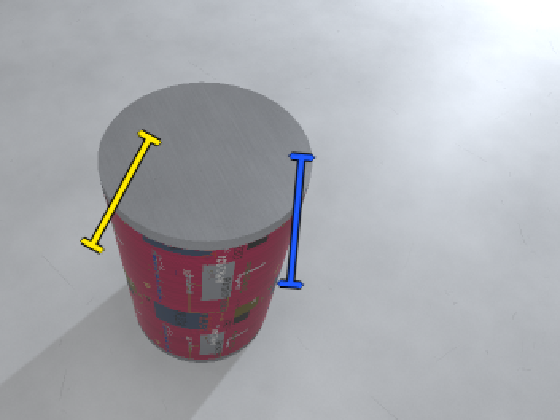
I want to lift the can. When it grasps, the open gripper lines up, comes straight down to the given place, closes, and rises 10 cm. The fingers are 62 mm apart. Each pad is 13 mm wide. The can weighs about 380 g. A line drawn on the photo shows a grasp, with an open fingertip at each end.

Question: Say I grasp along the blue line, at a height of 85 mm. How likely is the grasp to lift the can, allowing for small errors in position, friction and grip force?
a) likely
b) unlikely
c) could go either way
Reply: b
